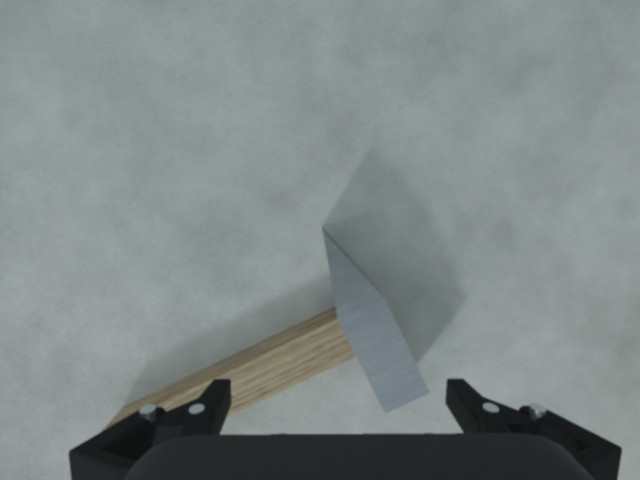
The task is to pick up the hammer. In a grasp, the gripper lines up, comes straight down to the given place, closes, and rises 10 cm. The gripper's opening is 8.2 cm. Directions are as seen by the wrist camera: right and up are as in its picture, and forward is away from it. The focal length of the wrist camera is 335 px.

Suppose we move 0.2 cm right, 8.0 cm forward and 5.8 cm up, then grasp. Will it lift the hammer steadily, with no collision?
No

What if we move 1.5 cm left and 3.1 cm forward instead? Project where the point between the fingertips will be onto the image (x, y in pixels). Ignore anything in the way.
(303, 362)

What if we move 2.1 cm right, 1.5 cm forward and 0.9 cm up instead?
(386, 355)

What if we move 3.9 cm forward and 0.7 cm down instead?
(334, 371)

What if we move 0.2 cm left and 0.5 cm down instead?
(333, 405)
